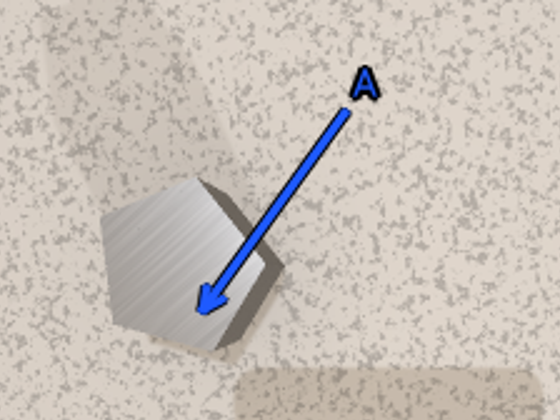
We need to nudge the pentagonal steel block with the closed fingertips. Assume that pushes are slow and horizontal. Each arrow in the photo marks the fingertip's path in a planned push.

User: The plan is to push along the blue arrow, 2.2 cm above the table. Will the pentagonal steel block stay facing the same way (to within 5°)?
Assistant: No.

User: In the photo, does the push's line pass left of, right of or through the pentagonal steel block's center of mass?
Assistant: Right of it

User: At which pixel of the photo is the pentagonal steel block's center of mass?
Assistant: (195, 269)

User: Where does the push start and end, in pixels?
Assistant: From (345, 112) to (203, 309)
